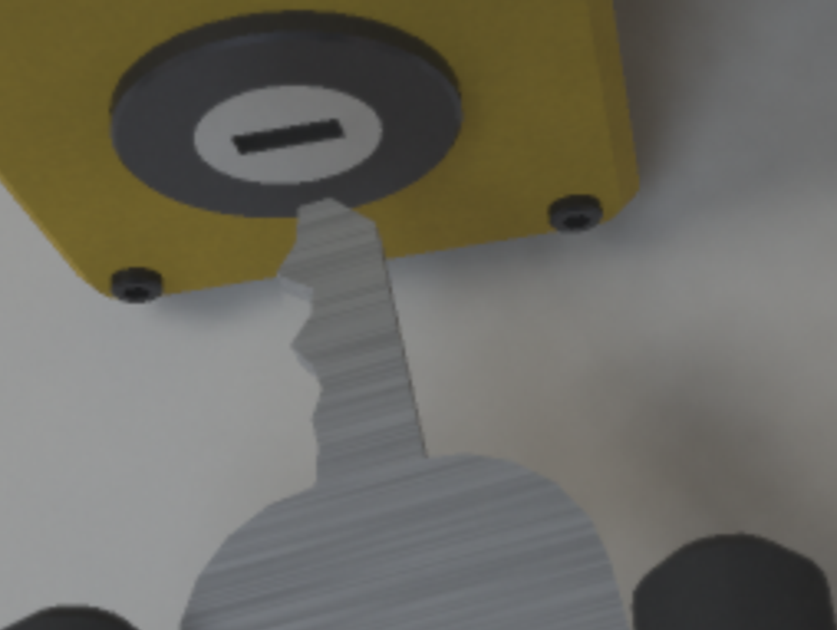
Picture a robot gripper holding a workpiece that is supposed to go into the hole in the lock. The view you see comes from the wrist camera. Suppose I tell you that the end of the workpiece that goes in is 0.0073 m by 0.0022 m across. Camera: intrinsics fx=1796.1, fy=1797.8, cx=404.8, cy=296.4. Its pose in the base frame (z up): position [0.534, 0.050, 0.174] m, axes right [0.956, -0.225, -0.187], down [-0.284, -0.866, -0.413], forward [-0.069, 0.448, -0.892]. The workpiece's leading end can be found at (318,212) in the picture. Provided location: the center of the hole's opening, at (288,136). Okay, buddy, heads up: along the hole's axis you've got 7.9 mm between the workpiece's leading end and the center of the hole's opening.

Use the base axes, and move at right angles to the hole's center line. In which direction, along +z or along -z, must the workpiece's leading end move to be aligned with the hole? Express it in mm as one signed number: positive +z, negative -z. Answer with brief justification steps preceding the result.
Move right ≈ -1.8 mm, along [0.97, -0.14, -0.20]
Move farther from the camera ≈ 2.9 mm, along [-0.20, 0.03, -0.98]
z: -1.8 × -0.2 + 2.9 × -0.98 = -2.5 mm
So: -2.5

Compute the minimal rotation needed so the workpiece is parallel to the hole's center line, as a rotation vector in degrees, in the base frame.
[9, -1, -7]

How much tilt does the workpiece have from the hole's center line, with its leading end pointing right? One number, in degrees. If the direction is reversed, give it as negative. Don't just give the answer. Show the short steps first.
Leading end at (318,212)
20 mm back along its center line: (366,461)
If it were straight, that would be at (338,490)
The difference has a component of 28.4 px right
At about 16.06 px/mm, that's 28.4 / 16.06 = 1.8 mm
Its rear end leans asin(1.8 / 20) = 5° that way, so its leading end points left
So: -5

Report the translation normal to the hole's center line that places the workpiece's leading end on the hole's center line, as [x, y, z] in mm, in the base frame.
[-2.3, 0.3, -2.5]

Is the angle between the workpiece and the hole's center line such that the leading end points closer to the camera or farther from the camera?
farther

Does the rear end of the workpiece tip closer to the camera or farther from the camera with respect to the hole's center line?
closer

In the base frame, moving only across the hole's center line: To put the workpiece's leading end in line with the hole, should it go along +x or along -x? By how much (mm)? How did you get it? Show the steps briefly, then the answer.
Move right ≈ -1.8 mm, along [0.97, -0.14, -0.20]
Move farther from the camera ≈ 2.9 mm, along [-0.20, 0.03, -0.98]
x: -1.8 × 0.97 + 2.9 × -0.2 = -2.3 mm
So: 2.3 mm -x

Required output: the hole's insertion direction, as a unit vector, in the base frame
[0.14, 0.99, 0.00]

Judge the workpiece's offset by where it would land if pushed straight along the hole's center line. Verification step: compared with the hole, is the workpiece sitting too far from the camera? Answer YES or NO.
NO
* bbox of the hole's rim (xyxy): [229, 117, 346, 154]
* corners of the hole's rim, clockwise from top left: (229,136), (337,117), (346,136), (240,154)
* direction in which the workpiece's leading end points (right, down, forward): [-0.17, -0.79, 0.59]
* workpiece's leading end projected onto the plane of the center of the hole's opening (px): (311,113)
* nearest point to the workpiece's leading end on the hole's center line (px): (294,233)
